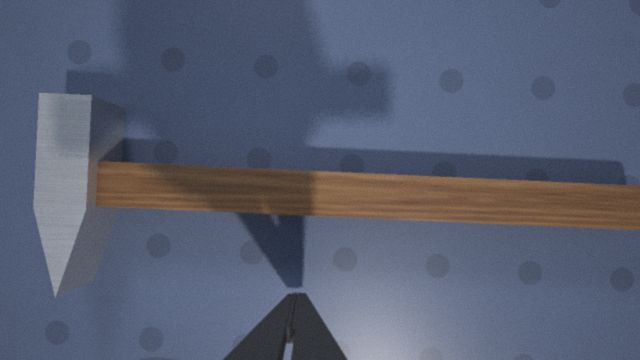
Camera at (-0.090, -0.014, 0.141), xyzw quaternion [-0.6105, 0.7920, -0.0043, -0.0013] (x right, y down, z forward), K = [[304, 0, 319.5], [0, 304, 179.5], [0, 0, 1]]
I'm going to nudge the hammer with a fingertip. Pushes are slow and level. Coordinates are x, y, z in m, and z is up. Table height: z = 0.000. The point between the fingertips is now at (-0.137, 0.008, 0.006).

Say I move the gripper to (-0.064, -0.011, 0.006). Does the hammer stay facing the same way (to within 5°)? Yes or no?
No

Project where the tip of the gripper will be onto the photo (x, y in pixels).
(298, 127)

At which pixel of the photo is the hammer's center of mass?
(131, 179)

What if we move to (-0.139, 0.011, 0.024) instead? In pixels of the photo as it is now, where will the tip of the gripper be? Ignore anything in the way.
(289, 322)

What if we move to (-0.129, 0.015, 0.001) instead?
(278, 281)

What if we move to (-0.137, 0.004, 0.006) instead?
(306, 295)
